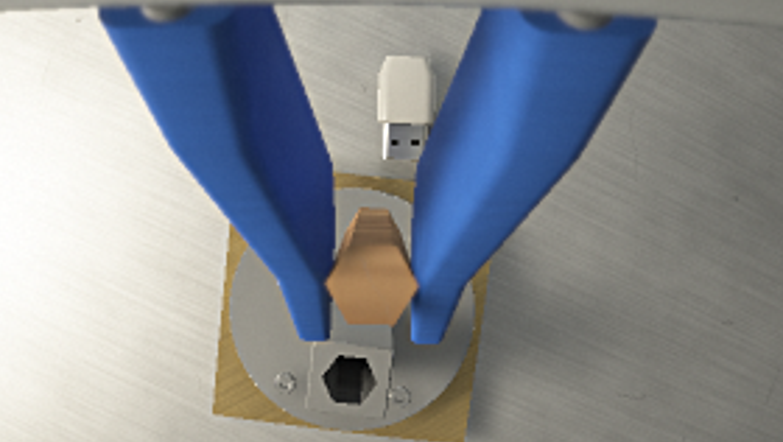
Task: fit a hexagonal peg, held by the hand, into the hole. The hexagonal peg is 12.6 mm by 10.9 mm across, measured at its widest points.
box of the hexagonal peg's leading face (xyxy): [347, 207, 398, 255]
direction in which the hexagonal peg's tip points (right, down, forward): [0.05, -0.10, 0.99]
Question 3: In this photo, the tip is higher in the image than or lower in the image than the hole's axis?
higher
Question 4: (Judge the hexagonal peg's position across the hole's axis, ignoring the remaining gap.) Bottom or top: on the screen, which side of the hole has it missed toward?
top
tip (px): (373, 231)
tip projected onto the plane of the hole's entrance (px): (373, 226)
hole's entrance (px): (349, 380)
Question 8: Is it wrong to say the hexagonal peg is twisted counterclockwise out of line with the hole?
No
